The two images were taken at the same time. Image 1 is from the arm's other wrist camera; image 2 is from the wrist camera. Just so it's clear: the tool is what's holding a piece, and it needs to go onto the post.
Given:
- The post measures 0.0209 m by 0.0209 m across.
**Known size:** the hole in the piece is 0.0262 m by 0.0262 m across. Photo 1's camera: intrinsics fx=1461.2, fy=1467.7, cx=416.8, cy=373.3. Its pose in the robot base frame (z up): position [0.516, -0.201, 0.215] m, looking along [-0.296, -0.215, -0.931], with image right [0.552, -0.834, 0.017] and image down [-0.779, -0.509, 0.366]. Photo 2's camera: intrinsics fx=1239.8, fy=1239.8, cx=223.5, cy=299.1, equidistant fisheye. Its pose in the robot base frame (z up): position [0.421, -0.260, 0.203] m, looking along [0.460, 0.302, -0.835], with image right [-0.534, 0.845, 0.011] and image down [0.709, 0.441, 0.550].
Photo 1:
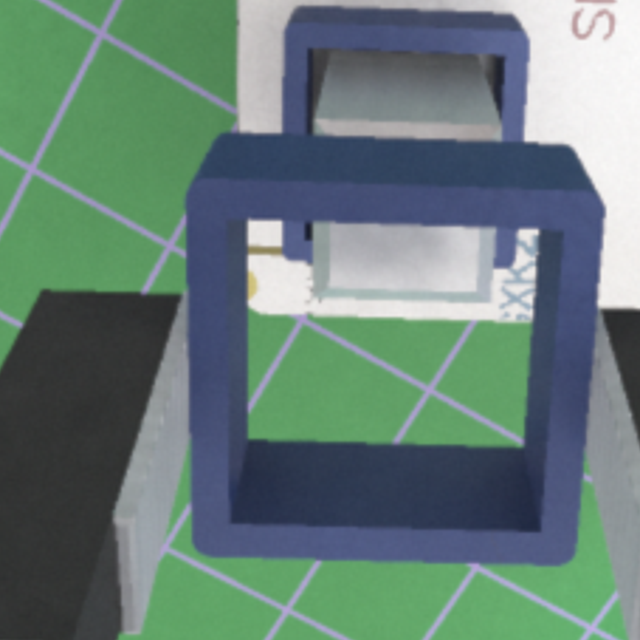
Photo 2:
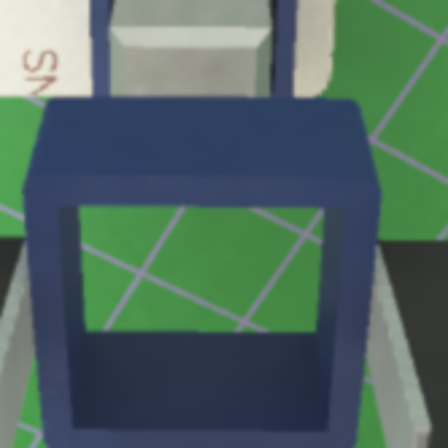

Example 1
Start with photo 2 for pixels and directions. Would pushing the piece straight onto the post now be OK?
Yes. It's lined up and straight, so push it straight on.
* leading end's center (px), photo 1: (390, 312)
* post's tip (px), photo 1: (405, 218)
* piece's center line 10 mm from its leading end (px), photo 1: (390, 349)
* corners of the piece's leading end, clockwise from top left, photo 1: (211, 130), (580, 143), (553, 478), (215, 468)
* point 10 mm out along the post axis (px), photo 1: (406, 243)
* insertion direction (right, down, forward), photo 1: [-0.02, -0.37, 0.93]
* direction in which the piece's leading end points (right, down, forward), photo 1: [-0.02, -0.36, 0.93]
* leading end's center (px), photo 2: (201, 232)
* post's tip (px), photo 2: (190, 106)
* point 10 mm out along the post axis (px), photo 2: (188, 140)
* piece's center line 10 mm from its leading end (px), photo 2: (201, 282)
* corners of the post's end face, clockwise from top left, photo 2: (124, 46), (256, 47), (252, 164), (126, 163)
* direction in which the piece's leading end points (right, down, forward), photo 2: [-0.01, -0.56, 0.83]
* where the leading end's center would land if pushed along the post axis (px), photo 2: (202, 107)
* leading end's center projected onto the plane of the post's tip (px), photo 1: (390, 217)
